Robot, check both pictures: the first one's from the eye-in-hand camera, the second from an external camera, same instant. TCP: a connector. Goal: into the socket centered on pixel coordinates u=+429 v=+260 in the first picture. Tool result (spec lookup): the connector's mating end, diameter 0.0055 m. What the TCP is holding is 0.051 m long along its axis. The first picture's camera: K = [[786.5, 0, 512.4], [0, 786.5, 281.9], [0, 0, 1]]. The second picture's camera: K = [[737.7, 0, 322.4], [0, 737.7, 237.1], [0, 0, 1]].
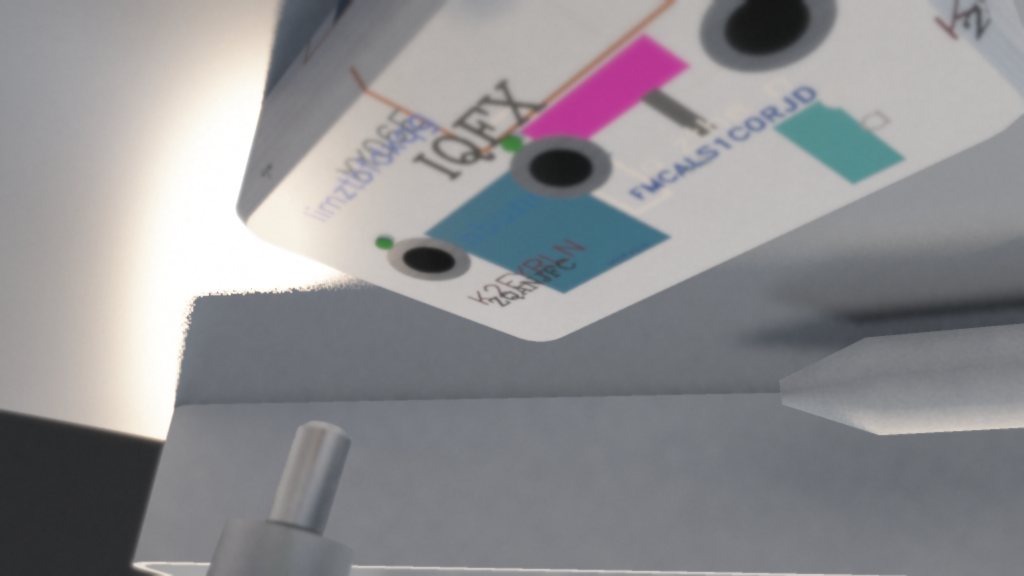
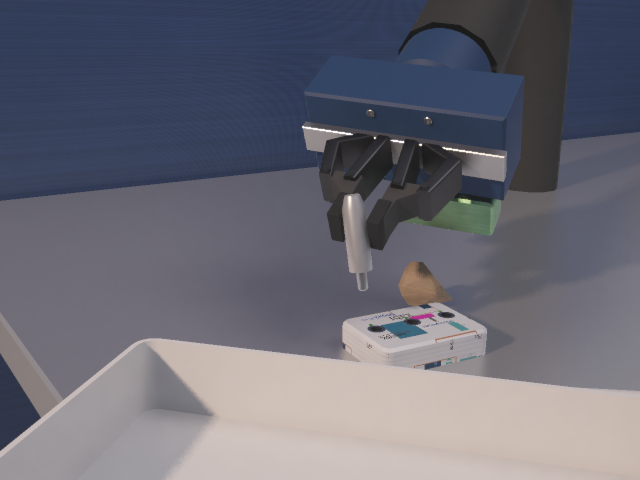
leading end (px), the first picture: x=327, y=428
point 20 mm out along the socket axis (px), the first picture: x=410, y=428
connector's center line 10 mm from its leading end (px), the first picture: x=295, y=527
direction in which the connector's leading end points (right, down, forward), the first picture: [0.20, -0.86, 0.47]
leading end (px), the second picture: x=363, y=289
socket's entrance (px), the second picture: x=376, y=329
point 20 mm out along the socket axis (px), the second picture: x=377, y=293
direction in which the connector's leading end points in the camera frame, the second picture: [0.12, 0.97, 0.20]
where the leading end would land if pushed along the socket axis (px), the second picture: x=362, y=326
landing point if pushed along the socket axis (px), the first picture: x=355, y=254
